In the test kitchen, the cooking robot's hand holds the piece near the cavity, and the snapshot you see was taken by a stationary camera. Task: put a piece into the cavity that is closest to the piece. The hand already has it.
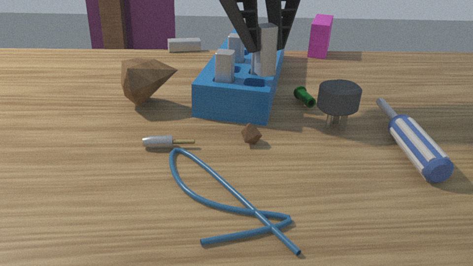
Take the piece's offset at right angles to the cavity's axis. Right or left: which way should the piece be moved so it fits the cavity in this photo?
left
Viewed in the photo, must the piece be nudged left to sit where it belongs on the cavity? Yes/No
Yes
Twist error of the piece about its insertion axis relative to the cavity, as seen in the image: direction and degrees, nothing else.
counterclockwise 30°
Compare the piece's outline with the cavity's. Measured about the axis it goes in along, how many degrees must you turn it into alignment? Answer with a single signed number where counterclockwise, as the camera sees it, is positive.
-30 degrees
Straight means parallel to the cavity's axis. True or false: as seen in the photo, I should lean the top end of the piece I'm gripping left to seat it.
False
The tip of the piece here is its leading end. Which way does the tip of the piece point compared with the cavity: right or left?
Right
